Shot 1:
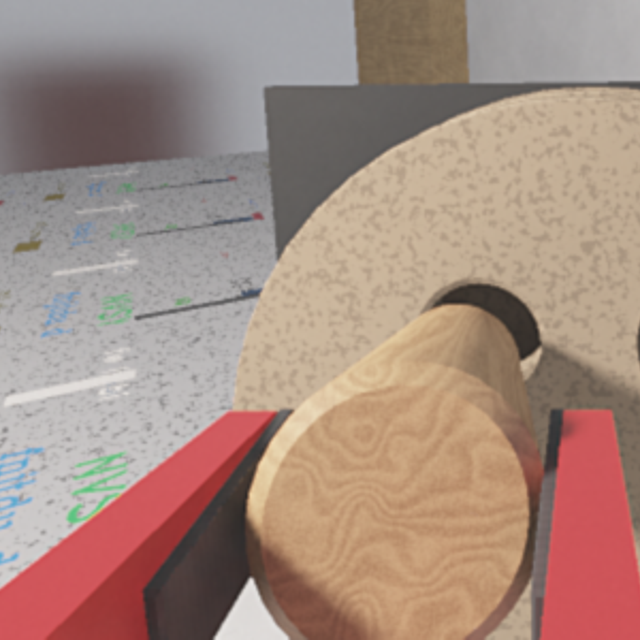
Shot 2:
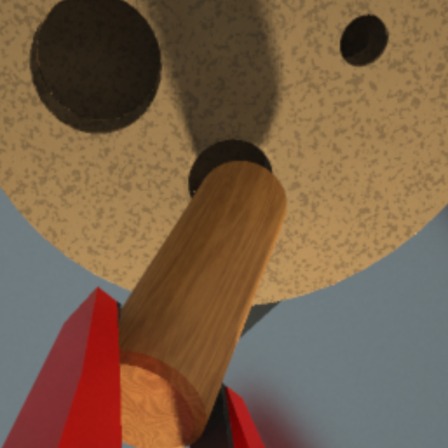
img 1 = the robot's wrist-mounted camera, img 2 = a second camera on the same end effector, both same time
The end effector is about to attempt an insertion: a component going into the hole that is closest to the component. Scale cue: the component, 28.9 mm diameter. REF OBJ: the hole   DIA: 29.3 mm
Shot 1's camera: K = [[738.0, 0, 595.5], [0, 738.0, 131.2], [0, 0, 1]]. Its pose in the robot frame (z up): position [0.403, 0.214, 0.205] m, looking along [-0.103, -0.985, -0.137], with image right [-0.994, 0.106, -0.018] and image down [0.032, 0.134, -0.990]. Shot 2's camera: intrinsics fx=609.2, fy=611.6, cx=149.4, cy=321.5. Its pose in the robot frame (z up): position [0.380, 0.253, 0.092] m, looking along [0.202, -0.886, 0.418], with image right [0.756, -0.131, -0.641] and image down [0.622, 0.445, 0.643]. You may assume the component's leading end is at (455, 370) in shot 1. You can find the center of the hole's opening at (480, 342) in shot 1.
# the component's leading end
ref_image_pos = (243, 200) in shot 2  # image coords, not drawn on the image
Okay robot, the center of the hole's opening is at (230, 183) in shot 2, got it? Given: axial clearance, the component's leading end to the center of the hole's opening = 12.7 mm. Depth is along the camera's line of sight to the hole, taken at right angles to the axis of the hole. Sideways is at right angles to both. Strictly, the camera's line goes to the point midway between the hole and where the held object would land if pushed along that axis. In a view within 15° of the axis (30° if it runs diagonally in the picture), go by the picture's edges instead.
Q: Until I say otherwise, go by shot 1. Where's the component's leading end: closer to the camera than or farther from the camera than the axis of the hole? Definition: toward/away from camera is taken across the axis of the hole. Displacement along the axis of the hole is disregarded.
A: farther
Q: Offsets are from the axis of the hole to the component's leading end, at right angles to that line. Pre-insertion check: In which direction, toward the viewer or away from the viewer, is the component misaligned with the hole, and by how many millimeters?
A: Away from the viewer, 2.2 mm
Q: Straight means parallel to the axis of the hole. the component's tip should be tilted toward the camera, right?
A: yes
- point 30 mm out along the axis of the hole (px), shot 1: (447, 405)
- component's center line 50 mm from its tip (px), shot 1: (437, 416)
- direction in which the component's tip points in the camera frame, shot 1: [-0.13, 0.17, 0.98]
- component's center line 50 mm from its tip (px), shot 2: (200, 285)
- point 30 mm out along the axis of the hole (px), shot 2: (242, 218)
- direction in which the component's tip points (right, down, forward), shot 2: [0.34, -0.60, 0.73]
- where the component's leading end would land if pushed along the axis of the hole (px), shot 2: (238, 186)
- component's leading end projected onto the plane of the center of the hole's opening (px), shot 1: (468, 346)
